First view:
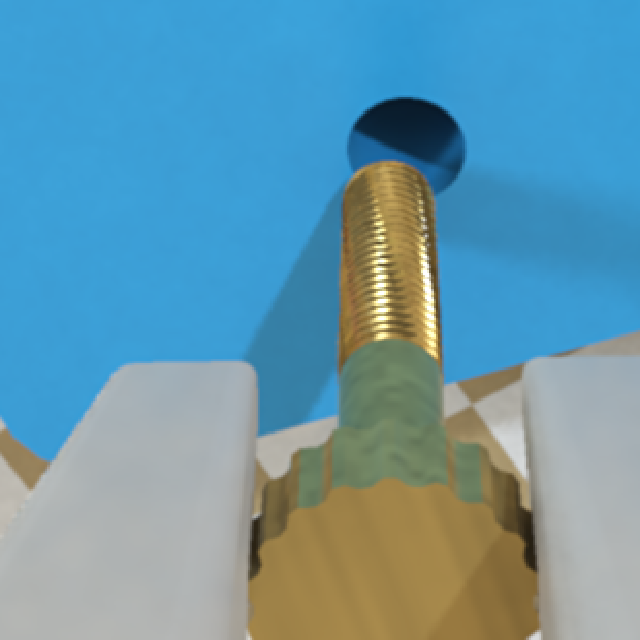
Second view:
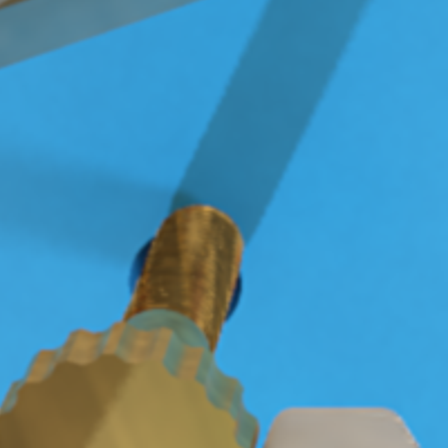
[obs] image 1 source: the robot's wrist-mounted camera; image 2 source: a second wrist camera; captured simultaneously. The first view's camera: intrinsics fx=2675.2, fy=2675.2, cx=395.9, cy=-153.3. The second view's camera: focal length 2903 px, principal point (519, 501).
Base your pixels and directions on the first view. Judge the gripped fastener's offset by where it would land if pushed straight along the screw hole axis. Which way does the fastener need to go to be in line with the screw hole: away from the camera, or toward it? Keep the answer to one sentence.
It needs to go toward the camera.
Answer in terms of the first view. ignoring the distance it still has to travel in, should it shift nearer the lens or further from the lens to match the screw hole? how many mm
nearer the lens, 2.4 mm
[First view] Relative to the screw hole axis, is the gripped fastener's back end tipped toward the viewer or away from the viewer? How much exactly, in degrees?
3.0° toward
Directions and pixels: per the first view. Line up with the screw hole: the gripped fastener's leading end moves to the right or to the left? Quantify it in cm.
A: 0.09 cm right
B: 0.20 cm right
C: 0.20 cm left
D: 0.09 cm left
A
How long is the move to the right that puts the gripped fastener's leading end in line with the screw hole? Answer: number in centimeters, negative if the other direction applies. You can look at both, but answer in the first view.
0.09
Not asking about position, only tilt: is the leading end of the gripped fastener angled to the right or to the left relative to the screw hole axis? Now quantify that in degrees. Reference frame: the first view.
1.6° left
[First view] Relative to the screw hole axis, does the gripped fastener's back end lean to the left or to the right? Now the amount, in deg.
1.6° right
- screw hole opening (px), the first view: (406, 149)
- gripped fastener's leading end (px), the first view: (388, 200)
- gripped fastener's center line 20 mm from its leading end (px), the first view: (390, 403)
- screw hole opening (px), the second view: (185, 283)
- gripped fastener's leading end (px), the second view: (199, 246)
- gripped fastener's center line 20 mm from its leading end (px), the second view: (157, 366)
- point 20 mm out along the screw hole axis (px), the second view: (153, 387)
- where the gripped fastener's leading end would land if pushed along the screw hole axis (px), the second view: (201, 241)
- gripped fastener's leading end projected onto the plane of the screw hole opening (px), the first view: (388, 189)
